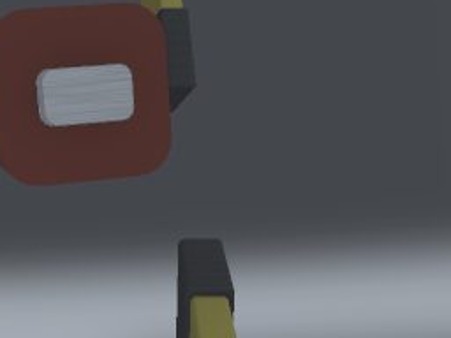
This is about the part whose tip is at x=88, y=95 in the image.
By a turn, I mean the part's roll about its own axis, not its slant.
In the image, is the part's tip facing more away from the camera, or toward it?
Toward
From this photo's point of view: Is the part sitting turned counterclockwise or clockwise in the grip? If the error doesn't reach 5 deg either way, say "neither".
neither
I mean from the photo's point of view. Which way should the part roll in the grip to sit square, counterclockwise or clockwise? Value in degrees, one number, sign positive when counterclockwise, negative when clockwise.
-3
